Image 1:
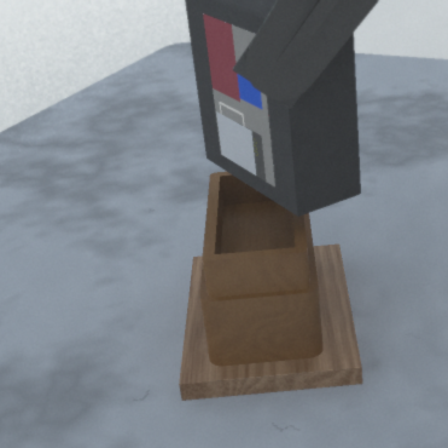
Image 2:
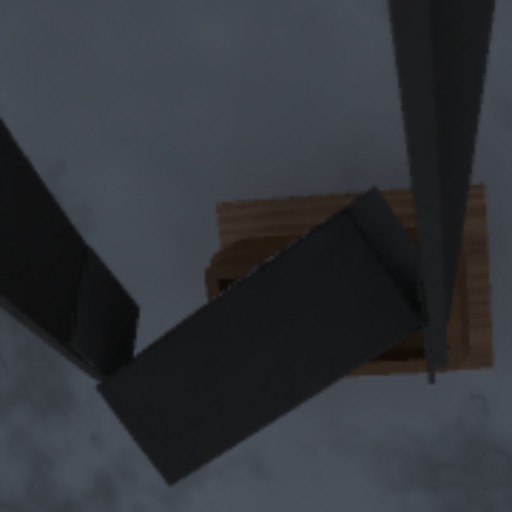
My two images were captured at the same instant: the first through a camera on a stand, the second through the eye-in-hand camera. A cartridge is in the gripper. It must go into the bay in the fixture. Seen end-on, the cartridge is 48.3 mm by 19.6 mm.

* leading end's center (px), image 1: (280, 176)
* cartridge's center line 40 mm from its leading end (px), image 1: (266, 30)
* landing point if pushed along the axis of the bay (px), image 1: (282, 200)
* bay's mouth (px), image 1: (254, 208)
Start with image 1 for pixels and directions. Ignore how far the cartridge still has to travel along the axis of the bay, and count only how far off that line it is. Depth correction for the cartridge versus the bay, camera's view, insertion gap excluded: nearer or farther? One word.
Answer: nearer
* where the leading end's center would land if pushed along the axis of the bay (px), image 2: (311, 284)
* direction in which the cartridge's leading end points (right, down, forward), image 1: [0.06, 0.86, 0.51]
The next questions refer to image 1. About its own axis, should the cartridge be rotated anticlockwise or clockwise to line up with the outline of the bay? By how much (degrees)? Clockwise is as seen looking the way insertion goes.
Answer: clockwise, 30°
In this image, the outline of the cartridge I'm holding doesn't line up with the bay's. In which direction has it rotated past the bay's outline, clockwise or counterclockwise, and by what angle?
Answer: Counterclockwise, 30°.
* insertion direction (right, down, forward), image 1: [0.06, 0.86, 0.50]
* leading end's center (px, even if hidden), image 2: (305, 291)
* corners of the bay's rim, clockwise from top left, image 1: (219, 176), (288, 170), (295, 247), (214, 254)
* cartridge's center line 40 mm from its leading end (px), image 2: (262, 343)
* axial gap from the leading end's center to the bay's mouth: 7.2 mm
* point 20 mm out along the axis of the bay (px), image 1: (246, 139)
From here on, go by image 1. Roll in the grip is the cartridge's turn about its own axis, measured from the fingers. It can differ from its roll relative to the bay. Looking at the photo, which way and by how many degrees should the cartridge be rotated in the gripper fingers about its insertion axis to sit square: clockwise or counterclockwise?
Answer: clockwise, 30°
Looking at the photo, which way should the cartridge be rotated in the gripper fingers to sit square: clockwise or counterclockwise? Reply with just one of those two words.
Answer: clockwise
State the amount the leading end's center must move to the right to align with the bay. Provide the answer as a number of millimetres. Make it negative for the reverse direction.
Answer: -7.8
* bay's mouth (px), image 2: (331, 318)
